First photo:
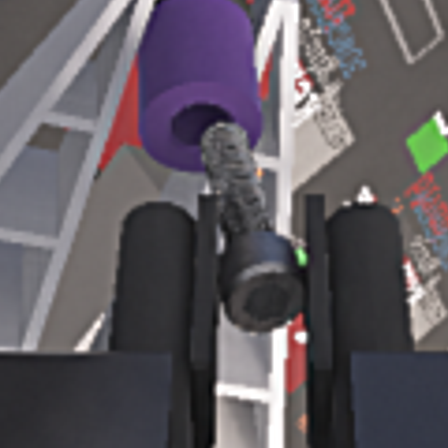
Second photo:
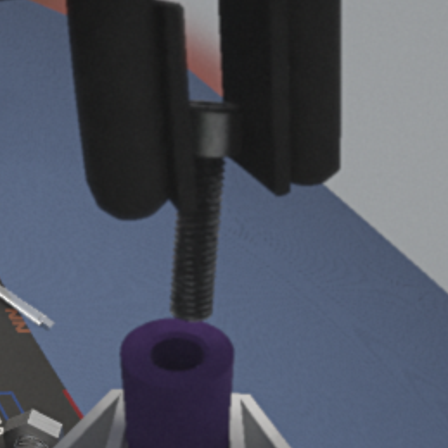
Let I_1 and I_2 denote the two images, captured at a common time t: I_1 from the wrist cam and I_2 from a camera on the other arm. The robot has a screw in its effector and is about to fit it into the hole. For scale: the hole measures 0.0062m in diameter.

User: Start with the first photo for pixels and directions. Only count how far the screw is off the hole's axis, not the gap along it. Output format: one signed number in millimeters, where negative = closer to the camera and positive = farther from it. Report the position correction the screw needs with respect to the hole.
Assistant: 1.5
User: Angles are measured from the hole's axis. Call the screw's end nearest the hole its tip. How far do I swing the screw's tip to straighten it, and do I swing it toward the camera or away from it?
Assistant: 8.8°, toward the camera
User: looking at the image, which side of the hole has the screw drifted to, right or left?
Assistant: right
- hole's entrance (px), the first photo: (201, 128)
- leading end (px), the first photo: (223, 142)
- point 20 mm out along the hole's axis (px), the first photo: (211, 284)
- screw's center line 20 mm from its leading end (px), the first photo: (259, 276)
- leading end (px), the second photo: (190, 313)
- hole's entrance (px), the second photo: (177, 350)
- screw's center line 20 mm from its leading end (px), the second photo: (204, 136)
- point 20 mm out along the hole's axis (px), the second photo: (178, 188)
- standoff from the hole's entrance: 3.7 mm
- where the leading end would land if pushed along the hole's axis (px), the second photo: (190, 339)
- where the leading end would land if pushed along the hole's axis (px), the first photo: (221, 115)
